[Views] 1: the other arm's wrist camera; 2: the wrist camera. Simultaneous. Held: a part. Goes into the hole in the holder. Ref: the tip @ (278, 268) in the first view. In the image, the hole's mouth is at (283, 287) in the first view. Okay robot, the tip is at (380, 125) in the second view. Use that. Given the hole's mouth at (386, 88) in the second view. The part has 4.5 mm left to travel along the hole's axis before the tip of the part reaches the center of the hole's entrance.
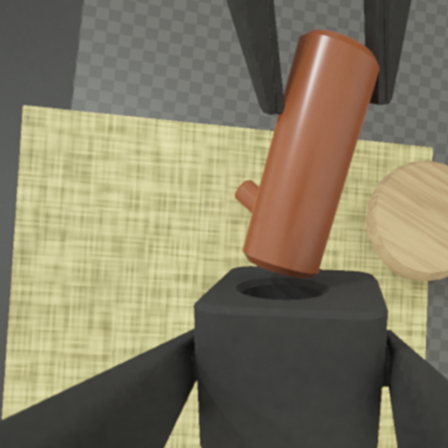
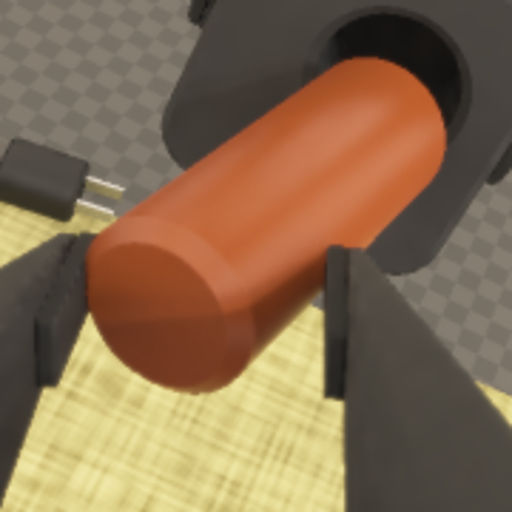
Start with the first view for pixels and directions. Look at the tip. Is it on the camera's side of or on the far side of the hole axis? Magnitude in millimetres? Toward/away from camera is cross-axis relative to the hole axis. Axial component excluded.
far side, 4 mm
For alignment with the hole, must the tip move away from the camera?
no
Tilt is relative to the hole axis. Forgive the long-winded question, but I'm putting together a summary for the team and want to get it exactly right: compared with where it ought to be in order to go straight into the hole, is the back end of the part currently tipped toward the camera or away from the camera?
Away
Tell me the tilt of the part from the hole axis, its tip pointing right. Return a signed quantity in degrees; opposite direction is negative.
-15
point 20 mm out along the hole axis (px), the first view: (284, 211)
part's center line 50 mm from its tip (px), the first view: (332, 80)
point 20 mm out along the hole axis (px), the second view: (363, 147)
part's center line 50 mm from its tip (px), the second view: (196, 282)
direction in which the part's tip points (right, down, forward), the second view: [0.41, -0.40, 0.82]
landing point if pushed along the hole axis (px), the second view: (385, 112)
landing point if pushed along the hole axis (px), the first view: (278, 284)
